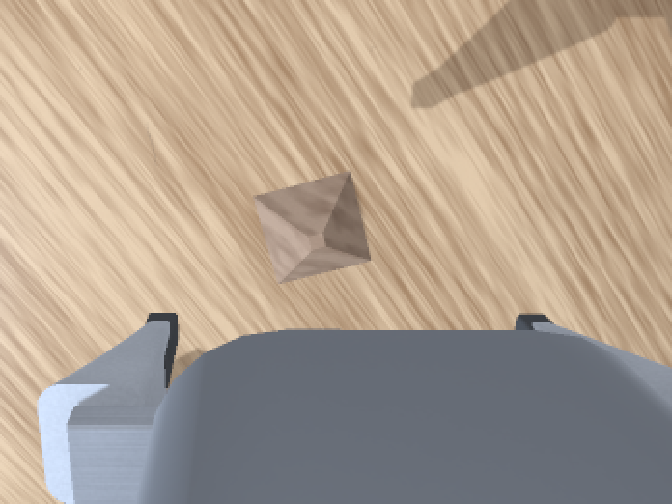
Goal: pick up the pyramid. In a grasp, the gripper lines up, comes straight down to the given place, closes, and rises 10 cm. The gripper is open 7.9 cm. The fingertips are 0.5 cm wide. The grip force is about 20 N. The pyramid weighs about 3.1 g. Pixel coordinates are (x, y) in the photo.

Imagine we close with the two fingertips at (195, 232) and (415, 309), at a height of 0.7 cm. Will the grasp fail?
Yes
